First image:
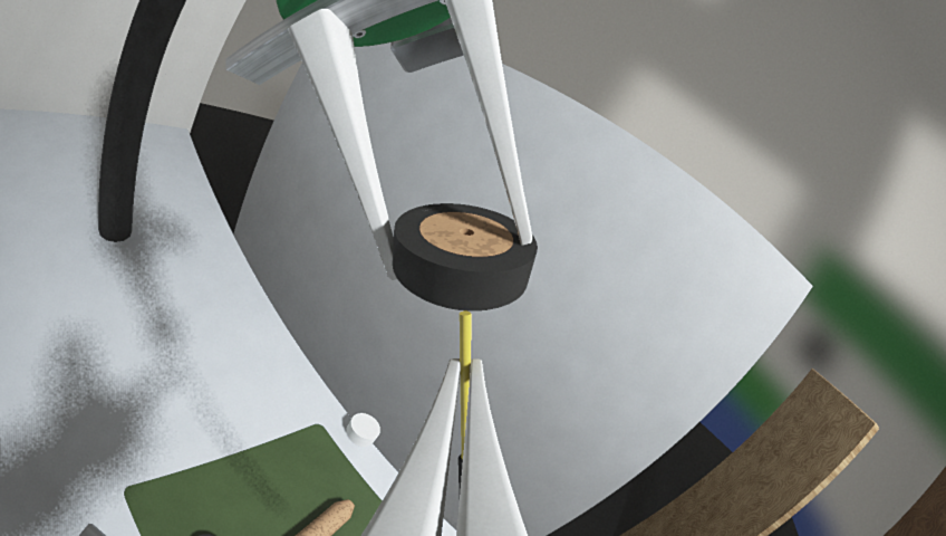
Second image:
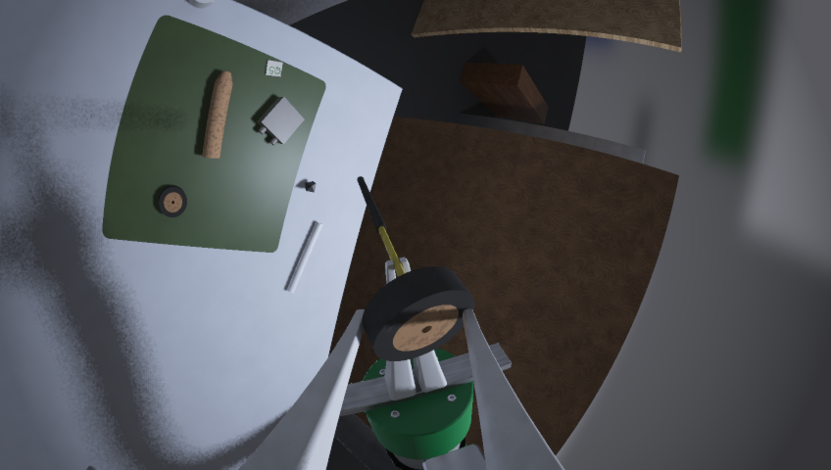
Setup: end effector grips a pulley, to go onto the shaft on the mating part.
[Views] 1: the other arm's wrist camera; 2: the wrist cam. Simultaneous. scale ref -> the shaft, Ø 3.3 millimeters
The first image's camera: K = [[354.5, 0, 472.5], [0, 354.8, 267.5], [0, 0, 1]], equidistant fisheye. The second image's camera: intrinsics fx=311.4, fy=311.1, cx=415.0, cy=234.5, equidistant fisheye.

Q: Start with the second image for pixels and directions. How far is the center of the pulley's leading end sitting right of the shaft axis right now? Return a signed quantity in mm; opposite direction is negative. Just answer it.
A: -0.9
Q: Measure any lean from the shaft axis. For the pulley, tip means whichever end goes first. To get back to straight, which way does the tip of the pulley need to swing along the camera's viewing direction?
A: Away from the camera
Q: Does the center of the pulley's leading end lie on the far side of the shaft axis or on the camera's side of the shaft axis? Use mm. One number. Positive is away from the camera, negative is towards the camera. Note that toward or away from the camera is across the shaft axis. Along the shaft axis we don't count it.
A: -1.7
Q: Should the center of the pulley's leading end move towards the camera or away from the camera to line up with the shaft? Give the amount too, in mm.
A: away, 1.7 mm
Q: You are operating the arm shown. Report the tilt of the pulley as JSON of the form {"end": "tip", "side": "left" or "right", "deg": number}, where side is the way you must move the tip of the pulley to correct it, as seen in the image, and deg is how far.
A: {"end": "tip", "side": "right", "deg": 6}
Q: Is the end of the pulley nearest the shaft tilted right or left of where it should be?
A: left
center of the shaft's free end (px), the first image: (465, 313)
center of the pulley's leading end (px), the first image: (460, 269)
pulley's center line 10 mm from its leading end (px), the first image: (466, 236)
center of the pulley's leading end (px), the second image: (411, 304)
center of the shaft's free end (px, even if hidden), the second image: (407, 287)
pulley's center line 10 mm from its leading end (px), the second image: (424, 326)
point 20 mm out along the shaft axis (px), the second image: (421, 320)
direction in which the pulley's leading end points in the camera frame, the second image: [-0.44, -0.60, 0.67]
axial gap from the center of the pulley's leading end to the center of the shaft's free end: 12.3 mm
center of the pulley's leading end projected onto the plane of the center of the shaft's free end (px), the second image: (403, 285)
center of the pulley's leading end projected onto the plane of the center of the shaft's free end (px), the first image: (460, 311)
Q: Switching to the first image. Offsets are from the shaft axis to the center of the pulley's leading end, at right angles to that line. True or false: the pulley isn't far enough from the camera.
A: False
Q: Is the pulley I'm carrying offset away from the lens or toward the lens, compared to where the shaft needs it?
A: It's offset away from the lens.
